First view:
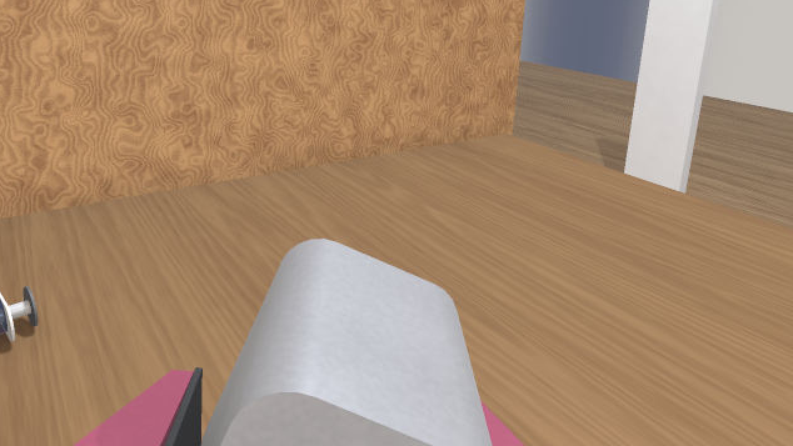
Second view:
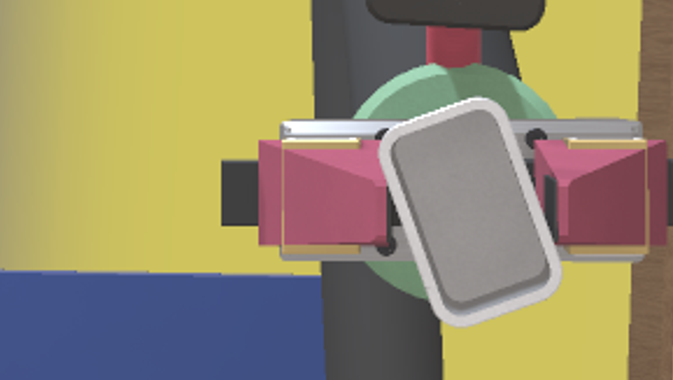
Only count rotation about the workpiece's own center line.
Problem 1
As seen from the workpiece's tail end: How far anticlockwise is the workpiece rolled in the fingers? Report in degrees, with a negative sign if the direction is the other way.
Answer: -20
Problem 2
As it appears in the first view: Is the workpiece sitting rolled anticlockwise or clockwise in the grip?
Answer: clockwise
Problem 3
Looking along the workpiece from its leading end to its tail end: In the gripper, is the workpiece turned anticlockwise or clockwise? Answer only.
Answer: anticlockwise
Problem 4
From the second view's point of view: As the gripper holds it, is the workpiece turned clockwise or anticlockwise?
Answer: anticlockwise
